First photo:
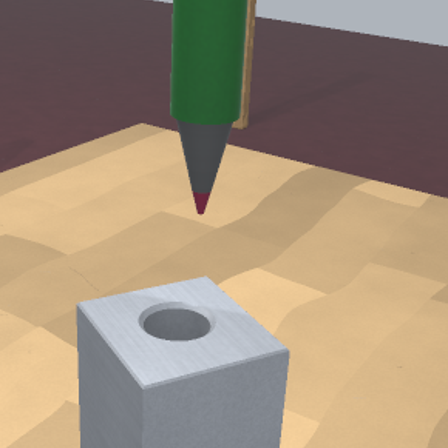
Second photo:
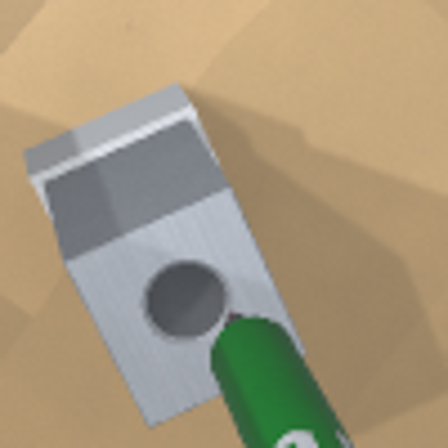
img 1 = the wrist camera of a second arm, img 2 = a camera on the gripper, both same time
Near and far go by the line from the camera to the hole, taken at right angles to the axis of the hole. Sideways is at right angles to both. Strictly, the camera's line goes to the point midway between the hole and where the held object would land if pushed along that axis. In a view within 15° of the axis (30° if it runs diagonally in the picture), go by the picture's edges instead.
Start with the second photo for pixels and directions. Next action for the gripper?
Shift the held object 4.6 mm to the left and 2.3 mm further from the camera. Then slide it straight in.
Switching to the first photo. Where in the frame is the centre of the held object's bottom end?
(200, 213)
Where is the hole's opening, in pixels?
(177, 320)
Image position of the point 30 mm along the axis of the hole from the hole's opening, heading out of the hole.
(183, 142)
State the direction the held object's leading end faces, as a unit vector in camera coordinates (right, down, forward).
[-0.05, 0.90, 0.44]
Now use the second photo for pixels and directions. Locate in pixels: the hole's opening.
(187, 303)
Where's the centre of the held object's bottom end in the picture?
(231, 315)
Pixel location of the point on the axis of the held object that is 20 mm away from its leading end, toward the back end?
(259, 369)
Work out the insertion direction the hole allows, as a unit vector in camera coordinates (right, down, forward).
[-0.28, -0.39, 0.88]
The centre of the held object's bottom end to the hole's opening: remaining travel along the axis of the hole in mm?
17.3 mm
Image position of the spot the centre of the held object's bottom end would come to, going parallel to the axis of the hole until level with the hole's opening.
(211, 275)
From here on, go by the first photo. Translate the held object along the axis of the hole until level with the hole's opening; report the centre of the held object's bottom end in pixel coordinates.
(196, 308)
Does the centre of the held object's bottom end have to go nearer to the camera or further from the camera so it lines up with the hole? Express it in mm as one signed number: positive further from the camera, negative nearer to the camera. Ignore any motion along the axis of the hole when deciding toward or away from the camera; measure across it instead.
-4.1
